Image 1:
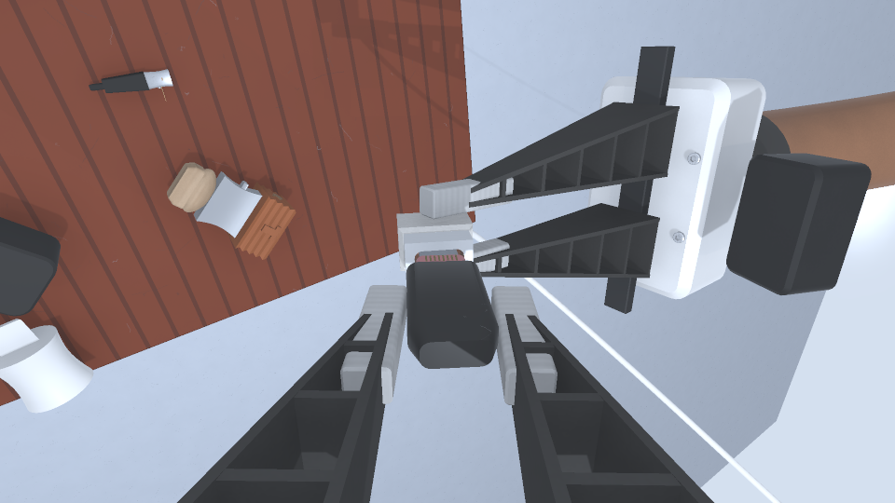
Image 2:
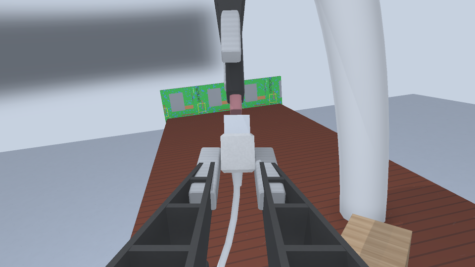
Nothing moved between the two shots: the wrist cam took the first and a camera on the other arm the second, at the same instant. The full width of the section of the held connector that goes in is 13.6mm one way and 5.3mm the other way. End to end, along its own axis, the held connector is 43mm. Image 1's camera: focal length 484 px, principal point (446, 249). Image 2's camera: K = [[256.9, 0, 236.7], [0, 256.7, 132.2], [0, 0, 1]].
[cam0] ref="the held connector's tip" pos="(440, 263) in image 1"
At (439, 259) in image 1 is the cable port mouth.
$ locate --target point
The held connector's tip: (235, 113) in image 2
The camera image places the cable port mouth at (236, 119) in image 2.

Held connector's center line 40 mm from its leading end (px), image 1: (455, 345)
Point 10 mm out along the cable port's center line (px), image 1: (443, 274)
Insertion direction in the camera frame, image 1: [-0.12, -0.37, 0.92]
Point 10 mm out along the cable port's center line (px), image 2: (235, 97)
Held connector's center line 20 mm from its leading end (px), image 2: (234, 72)
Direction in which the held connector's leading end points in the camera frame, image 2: [0.04, 0.98, -0.17]
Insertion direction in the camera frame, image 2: [0.02, 0.99, -0.14]
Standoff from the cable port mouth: 2.8 mm
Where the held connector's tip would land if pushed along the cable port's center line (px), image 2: (236, 119)
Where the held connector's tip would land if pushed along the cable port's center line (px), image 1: (439, 259)

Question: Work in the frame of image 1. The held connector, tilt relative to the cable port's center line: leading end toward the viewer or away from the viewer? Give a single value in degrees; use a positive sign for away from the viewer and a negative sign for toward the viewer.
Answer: 0

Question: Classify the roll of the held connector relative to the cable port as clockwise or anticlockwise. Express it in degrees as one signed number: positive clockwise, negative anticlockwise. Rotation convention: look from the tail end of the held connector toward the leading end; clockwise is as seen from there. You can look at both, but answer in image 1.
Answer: 1

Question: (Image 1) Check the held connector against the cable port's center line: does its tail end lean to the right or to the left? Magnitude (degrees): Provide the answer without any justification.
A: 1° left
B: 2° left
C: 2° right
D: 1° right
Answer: B

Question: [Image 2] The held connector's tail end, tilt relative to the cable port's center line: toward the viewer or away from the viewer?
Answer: Away

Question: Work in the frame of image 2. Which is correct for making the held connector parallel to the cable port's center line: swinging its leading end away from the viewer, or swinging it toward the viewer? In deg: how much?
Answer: Away, 2°
